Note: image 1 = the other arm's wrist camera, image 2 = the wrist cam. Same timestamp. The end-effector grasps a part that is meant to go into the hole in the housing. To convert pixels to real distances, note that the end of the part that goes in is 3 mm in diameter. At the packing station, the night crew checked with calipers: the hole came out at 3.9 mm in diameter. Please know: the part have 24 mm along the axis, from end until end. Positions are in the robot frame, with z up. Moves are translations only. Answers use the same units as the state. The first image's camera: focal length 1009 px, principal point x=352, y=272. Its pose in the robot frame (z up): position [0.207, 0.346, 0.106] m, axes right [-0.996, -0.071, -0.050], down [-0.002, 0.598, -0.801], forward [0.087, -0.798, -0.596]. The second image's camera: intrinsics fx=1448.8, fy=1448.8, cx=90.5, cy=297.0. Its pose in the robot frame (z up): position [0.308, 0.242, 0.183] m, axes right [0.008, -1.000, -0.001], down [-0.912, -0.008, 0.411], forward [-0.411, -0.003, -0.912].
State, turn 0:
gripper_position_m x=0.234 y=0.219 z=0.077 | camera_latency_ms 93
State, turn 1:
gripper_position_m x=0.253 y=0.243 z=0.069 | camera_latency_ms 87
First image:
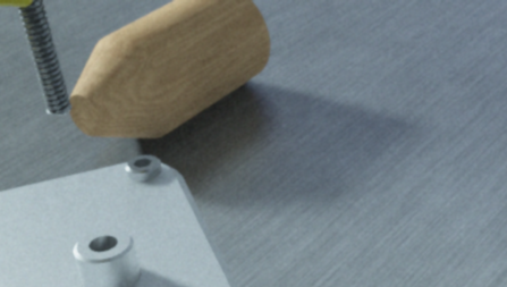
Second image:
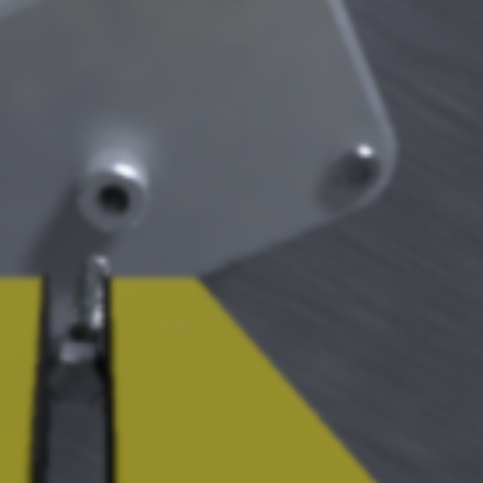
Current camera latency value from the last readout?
87 ms
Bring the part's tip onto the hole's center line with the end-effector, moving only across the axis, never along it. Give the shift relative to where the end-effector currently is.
x=-0.001 y=-0.002 z=0.000
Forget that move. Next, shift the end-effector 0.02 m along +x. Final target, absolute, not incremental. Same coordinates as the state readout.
x=0.273 y=0.243 z=0.069
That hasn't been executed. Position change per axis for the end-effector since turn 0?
x=0.019 y=0.024 z=-0.008
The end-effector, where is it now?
x=0.253 y=0.243 z=0.069
